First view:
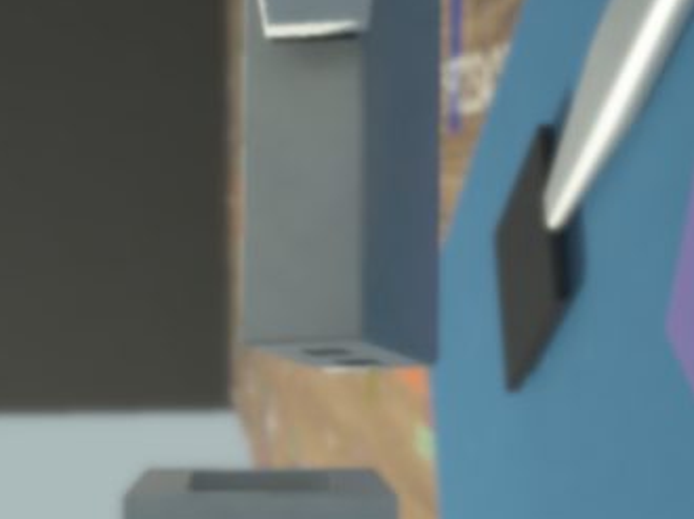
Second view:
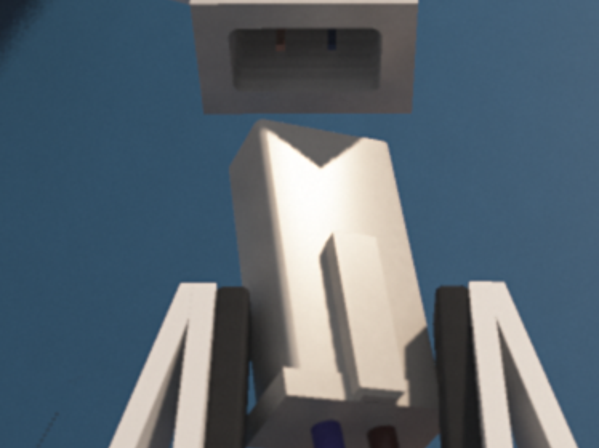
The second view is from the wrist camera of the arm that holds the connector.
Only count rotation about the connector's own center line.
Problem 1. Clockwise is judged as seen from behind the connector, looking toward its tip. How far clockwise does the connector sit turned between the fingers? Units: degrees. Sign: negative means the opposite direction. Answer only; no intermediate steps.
+24.9
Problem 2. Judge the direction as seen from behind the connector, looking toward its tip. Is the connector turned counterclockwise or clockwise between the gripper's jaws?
clockwise
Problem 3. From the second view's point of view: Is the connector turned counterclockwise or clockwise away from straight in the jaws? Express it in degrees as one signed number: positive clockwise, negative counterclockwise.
+24.9
